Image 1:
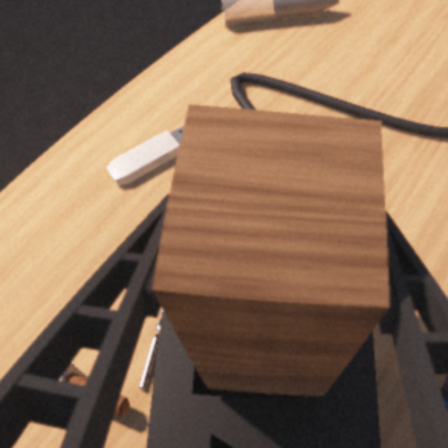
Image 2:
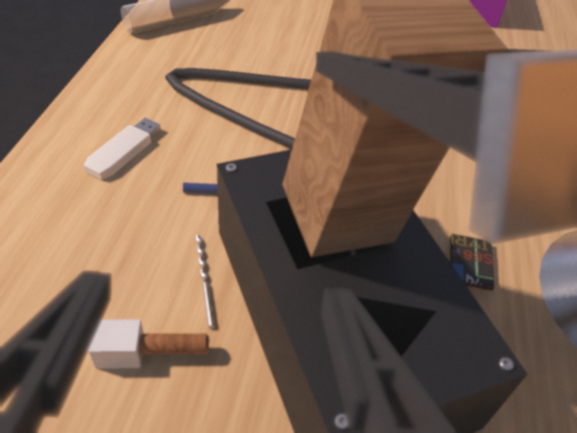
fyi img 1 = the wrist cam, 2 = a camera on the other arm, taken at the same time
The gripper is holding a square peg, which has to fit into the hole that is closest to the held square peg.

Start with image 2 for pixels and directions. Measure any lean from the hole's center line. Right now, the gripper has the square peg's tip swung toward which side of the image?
Left
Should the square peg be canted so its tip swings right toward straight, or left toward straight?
Right
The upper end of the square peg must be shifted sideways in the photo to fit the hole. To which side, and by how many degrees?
Left, 7°
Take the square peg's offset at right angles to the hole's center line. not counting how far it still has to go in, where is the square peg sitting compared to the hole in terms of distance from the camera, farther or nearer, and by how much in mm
farther, 3.1 mm
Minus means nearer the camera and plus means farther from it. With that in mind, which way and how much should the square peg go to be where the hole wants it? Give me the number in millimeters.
-3.1 mm
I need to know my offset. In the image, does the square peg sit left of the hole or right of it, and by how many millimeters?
Right of it, 5.1 mm
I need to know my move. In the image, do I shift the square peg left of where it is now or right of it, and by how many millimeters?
Left of it, 5.1 mm
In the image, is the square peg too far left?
No
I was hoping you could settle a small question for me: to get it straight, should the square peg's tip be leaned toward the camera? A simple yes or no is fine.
Yes
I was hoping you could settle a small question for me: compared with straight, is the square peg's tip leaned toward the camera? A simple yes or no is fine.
No
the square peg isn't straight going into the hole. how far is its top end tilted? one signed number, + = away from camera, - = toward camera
-4°
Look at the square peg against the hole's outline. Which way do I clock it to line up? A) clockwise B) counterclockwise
B
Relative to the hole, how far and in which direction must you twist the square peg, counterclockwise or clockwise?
Twist it 2° counterclockwise.
